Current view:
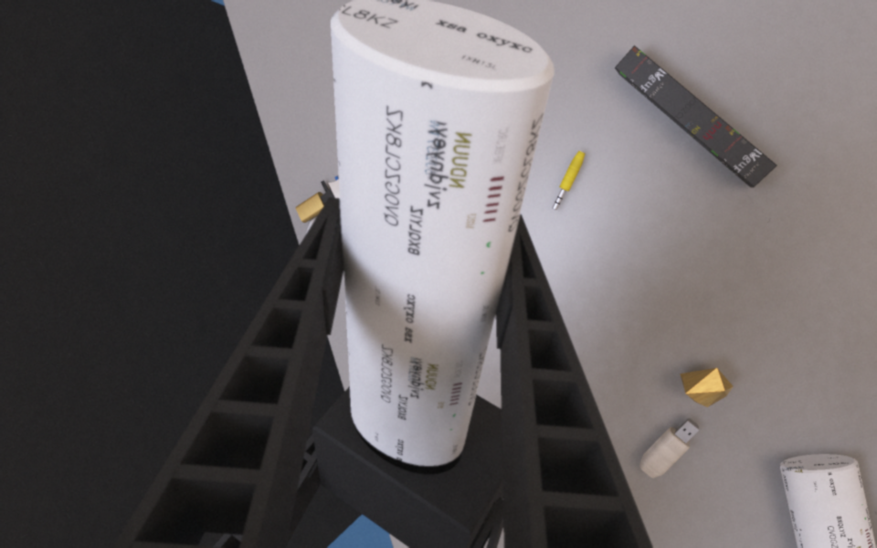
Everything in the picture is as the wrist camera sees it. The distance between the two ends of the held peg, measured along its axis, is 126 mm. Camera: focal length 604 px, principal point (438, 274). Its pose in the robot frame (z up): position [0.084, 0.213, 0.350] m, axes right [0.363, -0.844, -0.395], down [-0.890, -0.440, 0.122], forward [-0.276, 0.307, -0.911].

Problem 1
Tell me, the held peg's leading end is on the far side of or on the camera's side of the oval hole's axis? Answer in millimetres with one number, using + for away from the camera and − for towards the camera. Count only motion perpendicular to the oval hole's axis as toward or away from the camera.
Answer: -1

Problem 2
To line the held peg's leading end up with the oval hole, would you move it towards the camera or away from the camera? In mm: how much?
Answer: Away, 1 mm

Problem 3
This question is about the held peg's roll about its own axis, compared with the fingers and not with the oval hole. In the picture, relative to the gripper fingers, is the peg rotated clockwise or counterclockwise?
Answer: It's rotated clockwise.

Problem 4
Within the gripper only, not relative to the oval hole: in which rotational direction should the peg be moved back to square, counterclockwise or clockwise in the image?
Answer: Counterclockwise

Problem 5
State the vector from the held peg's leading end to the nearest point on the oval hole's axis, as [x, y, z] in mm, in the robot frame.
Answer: [0.4, 0.4, -0.6]

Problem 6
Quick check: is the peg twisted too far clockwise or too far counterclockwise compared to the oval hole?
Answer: counterclockwise

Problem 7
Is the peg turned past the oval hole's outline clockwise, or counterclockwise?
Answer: counterclockwise

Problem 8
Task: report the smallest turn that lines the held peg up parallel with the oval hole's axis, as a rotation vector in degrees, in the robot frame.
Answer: [0, 0, 0]

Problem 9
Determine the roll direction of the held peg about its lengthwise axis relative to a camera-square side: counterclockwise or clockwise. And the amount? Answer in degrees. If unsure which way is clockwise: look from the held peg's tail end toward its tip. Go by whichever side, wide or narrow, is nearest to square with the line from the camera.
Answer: Clockwise, 24 degrees

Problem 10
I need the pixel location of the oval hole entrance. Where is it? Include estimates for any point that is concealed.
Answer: (406, 428)

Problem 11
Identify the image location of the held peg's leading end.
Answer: (407, 425)

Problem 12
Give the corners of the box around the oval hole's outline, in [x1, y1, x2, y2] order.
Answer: [351, 386, 462, 474]

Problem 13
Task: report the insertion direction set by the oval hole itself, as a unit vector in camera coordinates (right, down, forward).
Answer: [-0.08, 0.67, 0.74]

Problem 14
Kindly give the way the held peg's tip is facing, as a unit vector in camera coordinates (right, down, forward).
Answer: [-0.08, 0.67, 0.74]

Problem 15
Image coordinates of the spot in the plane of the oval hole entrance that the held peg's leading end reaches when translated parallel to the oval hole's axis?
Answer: (406, 430)

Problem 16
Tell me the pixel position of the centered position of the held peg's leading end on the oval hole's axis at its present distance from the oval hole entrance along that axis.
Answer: (407, 422)
